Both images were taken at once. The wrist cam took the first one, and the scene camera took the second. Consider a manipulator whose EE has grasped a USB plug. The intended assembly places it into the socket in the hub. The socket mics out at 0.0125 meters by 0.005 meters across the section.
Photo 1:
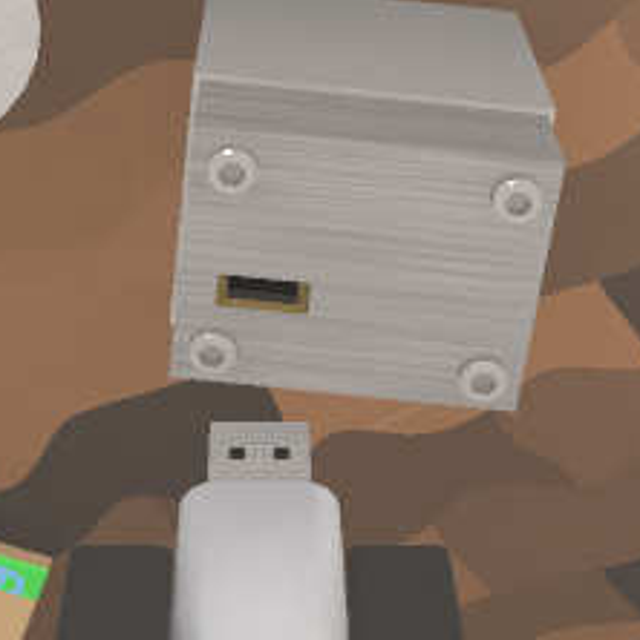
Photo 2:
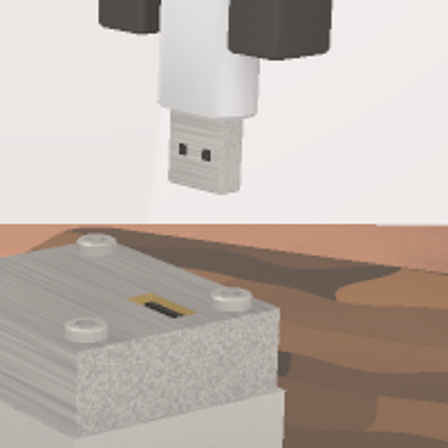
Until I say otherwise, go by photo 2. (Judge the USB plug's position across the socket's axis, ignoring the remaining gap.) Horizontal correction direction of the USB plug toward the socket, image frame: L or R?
L
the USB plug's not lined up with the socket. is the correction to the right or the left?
to the left
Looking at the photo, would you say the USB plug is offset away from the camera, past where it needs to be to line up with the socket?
Yes
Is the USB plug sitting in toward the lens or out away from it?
out
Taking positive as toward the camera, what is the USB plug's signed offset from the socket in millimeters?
-6 mm
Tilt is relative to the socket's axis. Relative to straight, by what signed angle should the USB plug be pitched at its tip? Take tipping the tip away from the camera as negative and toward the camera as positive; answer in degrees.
-2°
